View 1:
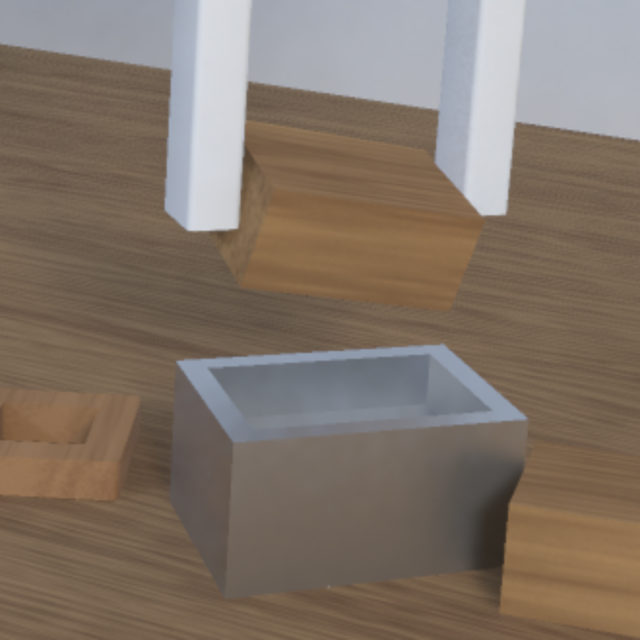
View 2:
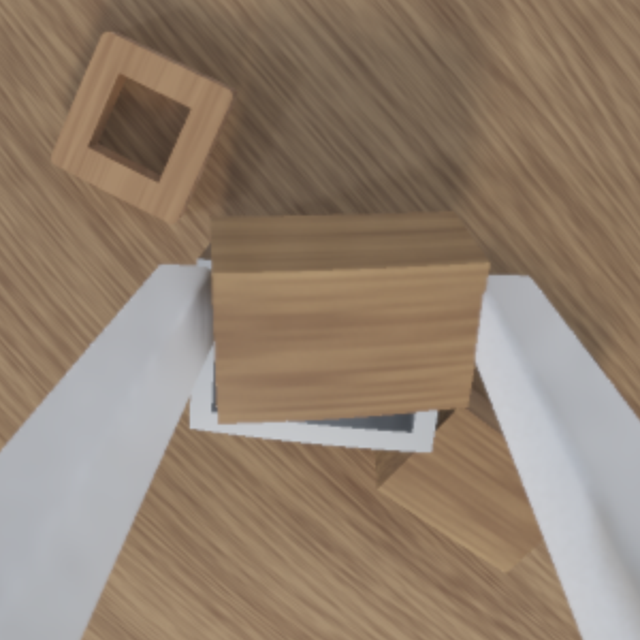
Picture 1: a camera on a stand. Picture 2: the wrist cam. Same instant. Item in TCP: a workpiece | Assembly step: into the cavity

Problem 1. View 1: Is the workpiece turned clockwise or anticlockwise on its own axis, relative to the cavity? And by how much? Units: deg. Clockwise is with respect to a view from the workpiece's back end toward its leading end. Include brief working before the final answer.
Across its leading end, its midline runs from (216, 246) to (419, 272)
Matched to the cavity, that would run from (214, 242) to (422, 276)
So it's rolled about 4° anticlockwise
Answer: 4° anticlockwise
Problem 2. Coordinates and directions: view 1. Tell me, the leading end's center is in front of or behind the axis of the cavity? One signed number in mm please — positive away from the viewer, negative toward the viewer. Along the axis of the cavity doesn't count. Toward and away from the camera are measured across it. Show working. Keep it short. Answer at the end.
View 1: leading end at (321, 260), cavity at (347, 389)
View 2: leading end at (331, 287), cavity at (317, 362)
Let g be the gap along the axis, d the offset away from view 1's camera, and s the offset to the right in view 1
s ≈ -6.7 mm
In view 1 it looks 24.9 mm out along the axis: 0.94 g + 0.35 d = 24.9
In view 2 it looks -14.5 mm out along the axis: 0.38 g - 0.87 d + 0.31 s = -14.5
Solving: g = 18.2 mm, d = 22.2 mm
Answer: 22.2
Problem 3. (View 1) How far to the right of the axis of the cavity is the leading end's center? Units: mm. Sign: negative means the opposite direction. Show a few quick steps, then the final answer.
Leading end at (321, 260), cavity at (347, 389)
Gap along the axis ≈ 18.3 mm
Pushed straight in, it lands at (315, 347)
Its miss has a component of 34.7 px to the left
Scale that way ≈ 5.15 px/mm
Offset = 34.7 / 5.15 = 6.7 mm
Answer: -6.7
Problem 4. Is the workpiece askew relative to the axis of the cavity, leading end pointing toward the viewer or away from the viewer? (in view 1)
Away
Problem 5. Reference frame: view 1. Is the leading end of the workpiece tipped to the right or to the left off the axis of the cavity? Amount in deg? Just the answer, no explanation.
15° left
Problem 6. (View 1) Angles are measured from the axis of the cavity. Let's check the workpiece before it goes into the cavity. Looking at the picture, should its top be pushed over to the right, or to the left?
Left
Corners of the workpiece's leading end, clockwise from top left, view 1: (194, 209), (392, 236), (449, 311), (240, 287)
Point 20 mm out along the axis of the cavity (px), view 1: (354, 287)
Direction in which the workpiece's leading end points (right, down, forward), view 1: [-0.33, 0.89, 0.32]
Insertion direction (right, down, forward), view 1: [-0.07, 0.97, 0.21]
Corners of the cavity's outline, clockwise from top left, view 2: (218, 283), (430, 305), (412, 432), (211, 412)
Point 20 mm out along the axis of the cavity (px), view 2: (313, 400)
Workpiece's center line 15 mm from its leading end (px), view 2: (344, 330)
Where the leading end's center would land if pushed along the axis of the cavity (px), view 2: (333, 262)
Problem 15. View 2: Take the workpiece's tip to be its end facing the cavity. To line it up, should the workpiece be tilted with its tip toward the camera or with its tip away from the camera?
Tilt it 13° with its tip away from the camera.
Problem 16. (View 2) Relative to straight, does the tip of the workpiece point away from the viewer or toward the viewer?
toward
